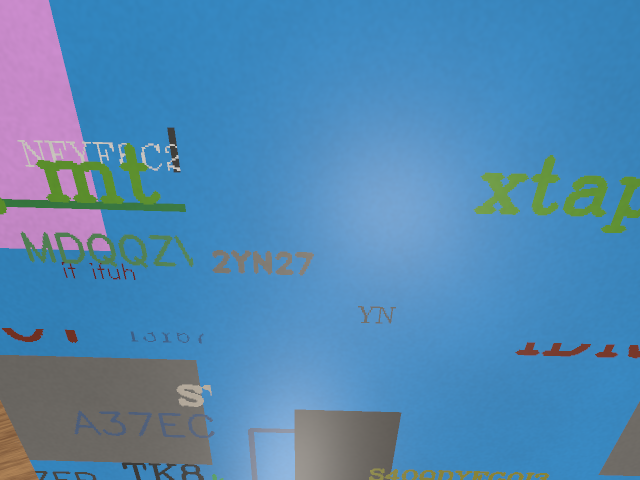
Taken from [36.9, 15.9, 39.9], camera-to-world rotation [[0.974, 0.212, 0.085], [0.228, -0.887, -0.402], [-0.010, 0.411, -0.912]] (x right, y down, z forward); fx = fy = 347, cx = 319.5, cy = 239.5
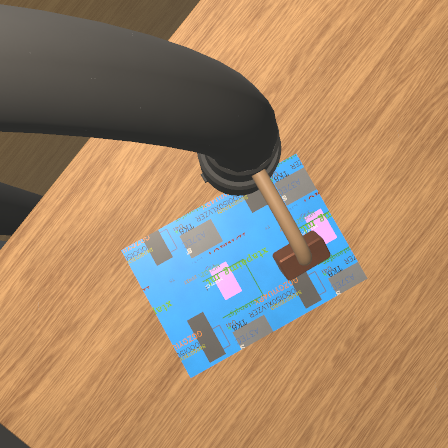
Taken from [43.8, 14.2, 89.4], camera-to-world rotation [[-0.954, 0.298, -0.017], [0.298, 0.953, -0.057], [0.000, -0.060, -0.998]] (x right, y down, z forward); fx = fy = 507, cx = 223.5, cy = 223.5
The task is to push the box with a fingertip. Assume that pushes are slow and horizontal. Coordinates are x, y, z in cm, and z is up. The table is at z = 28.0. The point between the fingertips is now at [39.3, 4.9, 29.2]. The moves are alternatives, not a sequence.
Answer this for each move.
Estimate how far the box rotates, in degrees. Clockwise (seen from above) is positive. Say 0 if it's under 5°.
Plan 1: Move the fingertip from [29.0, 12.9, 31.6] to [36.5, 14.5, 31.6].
0
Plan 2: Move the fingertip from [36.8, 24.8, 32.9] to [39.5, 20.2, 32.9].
0
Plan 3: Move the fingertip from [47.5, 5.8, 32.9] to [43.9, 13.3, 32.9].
0
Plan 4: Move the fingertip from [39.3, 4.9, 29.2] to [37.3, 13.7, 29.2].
21
